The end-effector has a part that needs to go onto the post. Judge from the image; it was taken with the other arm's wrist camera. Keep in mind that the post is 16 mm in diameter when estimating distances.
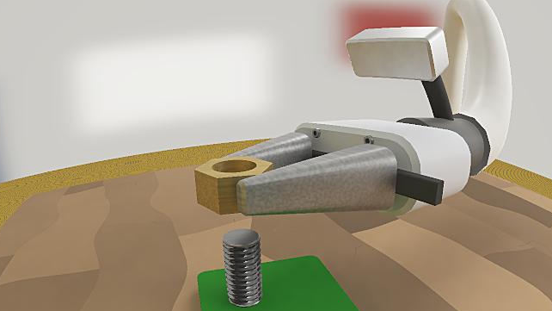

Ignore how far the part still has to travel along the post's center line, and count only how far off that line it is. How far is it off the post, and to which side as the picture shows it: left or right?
1.1 mm to the left
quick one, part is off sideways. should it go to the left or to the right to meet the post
to the right
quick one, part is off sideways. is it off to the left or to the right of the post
to the left
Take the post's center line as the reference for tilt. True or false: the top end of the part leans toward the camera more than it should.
True
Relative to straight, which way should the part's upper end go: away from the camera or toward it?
Its upper end should go away from the camera.
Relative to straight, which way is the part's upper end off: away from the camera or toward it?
Its upper end is off toward the camera.
